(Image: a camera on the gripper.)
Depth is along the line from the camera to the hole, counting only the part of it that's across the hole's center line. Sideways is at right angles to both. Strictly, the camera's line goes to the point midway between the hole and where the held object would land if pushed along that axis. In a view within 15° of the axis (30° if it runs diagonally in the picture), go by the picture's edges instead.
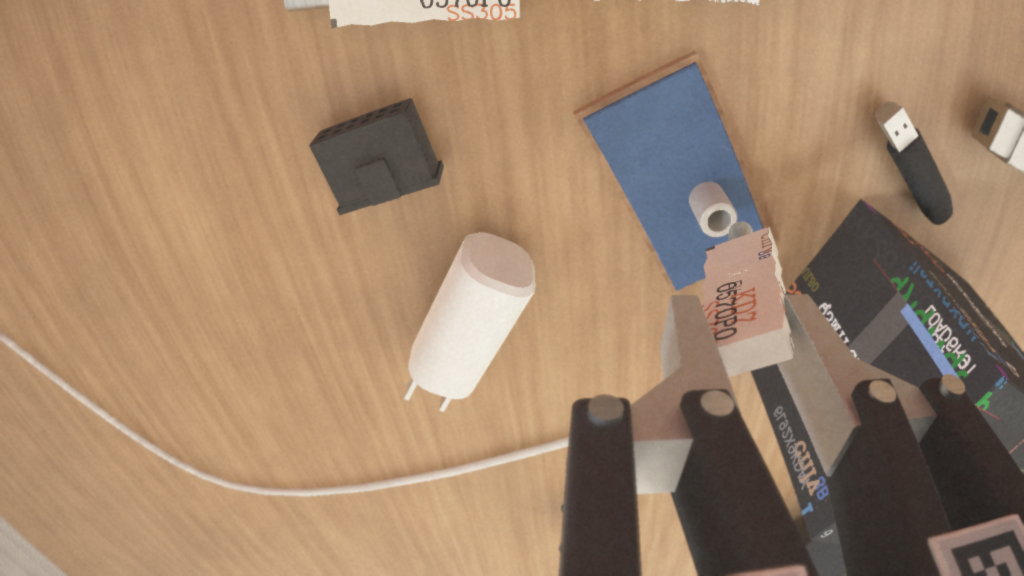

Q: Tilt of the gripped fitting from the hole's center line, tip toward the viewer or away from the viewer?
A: Away
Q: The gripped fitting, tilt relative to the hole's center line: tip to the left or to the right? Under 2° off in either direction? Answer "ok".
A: Right
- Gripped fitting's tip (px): (740, 232)
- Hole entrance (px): (719, 221)
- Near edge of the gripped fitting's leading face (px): (735, 222)
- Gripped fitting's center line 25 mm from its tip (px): (743, 274)
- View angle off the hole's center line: 36°
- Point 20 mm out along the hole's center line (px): (742, 264)
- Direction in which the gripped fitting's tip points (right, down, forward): [0.34, -0.44, 0.84]
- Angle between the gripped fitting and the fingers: 21°
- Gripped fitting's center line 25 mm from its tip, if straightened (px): (775, 293)
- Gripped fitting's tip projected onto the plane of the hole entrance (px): (730, 215)
